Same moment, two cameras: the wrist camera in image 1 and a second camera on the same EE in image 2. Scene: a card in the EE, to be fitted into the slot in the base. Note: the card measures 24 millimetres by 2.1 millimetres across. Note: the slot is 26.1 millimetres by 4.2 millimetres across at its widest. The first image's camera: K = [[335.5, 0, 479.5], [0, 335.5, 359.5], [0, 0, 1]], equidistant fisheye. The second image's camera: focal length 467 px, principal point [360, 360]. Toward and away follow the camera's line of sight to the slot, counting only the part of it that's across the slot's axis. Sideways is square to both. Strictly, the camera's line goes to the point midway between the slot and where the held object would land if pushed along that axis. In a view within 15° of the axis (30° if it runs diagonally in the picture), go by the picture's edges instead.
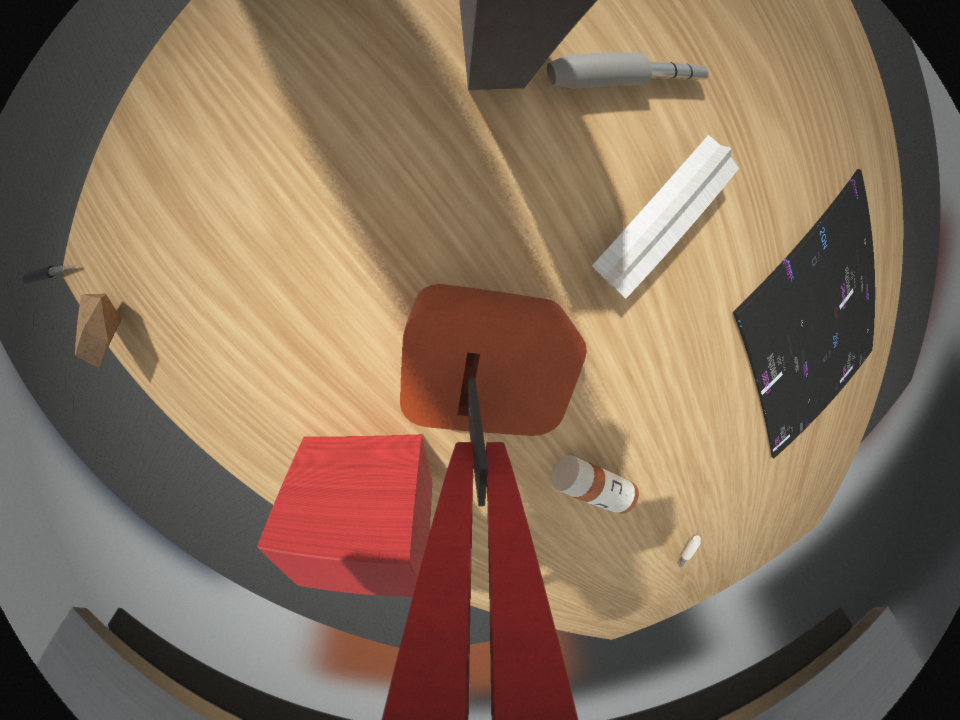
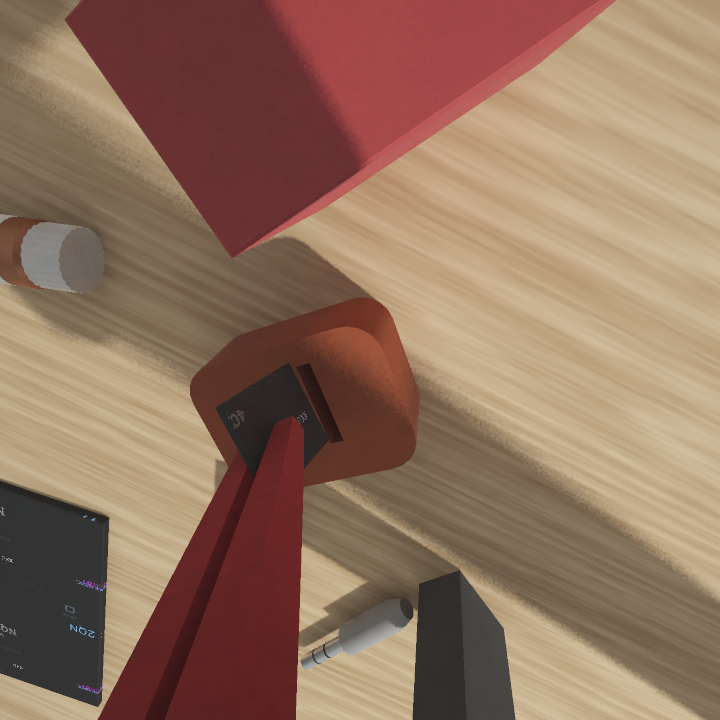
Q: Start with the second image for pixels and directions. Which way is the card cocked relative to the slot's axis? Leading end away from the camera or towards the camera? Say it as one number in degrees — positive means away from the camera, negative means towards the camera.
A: 4
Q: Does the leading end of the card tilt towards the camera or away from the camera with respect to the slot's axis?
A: Away
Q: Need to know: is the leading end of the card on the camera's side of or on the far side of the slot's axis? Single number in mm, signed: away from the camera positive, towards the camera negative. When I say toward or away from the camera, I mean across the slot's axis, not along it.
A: -1.5
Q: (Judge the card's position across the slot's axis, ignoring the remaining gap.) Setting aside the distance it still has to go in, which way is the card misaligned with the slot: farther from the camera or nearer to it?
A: Nearer
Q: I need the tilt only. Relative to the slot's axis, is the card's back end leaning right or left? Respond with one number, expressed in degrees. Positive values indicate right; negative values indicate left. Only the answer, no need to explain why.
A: -11
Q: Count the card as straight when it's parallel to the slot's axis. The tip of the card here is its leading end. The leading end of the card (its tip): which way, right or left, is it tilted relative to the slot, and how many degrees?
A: Right, 11°
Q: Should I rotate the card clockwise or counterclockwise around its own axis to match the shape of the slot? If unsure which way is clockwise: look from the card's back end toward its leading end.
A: Clockwise
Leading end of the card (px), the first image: [471, 403]
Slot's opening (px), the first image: [467, 386]
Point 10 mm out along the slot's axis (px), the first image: [468, 404]
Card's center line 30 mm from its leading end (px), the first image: [482, 483]
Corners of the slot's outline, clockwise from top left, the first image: [467, 352], [480, 353], [468, 416], [457, 415]
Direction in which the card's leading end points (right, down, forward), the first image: [-0.11, -0.67, 0.74]
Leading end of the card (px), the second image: [306, 402]
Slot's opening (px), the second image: [320, 404]
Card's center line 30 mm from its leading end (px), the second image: [250, 451]
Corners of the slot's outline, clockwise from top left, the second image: [296, 366], [309, 363], [343, 440], [330, 443]
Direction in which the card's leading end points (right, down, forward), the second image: [0.30, -0.27, 0.92]
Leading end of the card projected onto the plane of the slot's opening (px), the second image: [310, 395]
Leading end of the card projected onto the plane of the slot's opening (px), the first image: [471, 395]
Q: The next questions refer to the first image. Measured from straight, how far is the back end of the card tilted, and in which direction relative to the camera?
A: 11°, away from the camera
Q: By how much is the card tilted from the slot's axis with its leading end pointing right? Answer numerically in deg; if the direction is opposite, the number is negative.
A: -3
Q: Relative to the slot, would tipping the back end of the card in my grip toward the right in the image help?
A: No
